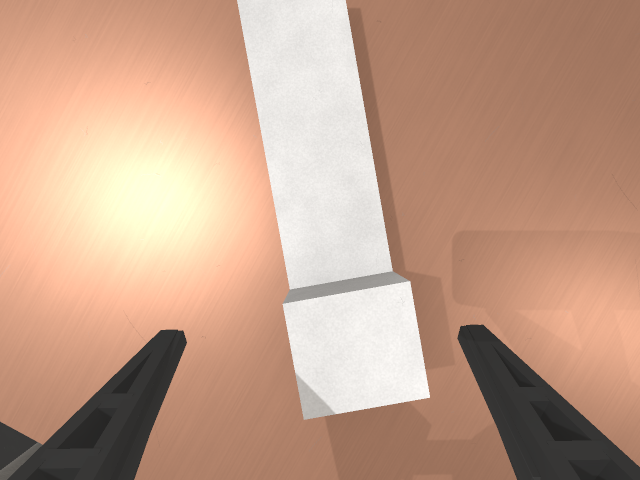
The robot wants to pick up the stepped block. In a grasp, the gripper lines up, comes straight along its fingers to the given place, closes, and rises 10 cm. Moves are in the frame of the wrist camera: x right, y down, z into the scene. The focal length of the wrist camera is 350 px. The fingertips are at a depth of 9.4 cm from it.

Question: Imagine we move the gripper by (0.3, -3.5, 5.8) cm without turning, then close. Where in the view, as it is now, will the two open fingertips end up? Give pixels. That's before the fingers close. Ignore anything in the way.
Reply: (244, 218) and (413, 215)

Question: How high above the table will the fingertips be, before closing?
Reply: 0.8 cm

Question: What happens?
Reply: It's held firmly, and lifts cleanly.
